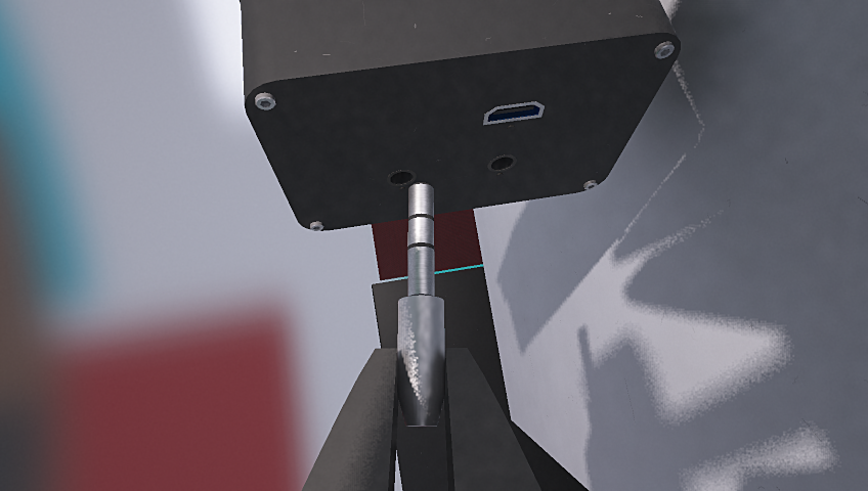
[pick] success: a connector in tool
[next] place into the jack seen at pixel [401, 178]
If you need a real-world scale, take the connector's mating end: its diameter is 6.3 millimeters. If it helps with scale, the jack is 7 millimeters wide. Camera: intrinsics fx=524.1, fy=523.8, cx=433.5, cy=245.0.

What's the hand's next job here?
Swing the connector's back end 9.8° to the right and 3.5° toward the viewer, pivoting on its tip. Shift the connector 4.9 mm to the left and 21.9 mm away from the viewer. Then push it straight in.
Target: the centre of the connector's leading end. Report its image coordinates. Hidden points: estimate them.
[421, 186]
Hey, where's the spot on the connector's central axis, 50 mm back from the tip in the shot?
[421, 389]
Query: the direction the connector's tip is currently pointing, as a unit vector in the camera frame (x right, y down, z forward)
[-0.01, -0.94, 0.35]
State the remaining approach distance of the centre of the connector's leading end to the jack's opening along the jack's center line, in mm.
17.2 mm
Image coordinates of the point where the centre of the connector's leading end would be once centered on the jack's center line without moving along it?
[410, 227]
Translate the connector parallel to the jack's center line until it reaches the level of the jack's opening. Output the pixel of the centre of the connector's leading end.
[410, 131]
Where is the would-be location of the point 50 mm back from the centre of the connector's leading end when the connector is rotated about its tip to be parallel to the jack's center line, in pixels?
[460, 383]
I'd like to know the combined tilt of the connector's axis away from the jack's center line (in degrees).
10.4°
